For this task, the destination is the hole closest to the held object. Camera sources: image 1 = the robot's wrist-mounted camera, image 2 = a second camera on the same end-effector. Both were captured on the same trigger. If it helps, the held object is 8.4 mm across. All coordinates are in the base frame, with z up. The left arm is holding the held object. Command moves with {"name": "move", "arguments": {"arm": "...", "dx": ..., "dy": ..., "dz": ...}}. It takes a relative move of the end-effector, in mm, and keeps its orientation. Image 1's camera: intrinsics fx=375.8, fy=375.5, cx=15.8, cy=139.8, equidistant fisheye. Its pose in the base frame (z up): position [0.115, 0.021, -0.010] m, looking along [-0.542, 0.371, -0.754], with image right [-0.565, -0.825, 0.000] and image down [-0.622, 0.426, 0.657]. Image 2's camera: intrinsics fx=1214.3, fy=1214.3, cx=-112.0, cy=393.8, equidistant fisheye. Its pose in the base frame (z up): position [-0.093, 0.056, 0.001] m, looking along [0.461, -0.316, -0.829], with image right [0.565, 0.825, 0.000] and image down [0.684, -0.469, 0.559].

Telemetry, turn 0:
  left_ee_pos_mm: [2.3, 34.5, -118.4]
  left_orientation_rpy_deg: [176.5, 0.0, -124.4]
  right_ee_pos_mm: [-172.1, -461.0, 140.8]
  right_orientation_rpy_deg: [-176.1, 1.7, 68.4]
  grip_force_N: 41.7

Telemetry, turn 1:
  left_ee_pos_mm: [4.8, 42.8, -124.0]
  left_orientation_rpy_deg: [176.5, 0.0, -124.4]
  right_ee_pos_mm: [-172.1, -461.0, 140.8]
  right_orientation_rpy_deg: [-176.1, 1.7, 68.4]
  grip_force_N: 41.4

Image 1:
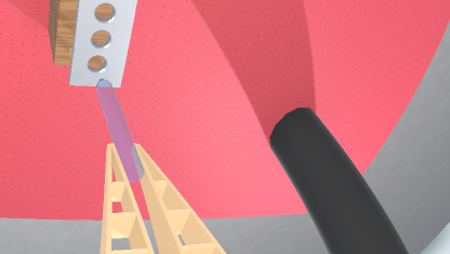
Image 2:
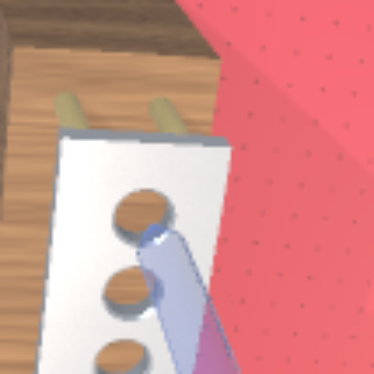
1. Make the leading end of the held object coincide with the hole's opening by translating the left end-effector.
{"name": "move", "arguments": {"arm": "left", "dx": 3.2, "dy": -1.3, "dz": -10.8}}
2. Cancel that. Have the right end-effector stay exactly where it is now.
{"name": "move", "arguments": {"arm": "right", "dx": 0.0, "dy": 0.0, "dz": 0.0}}
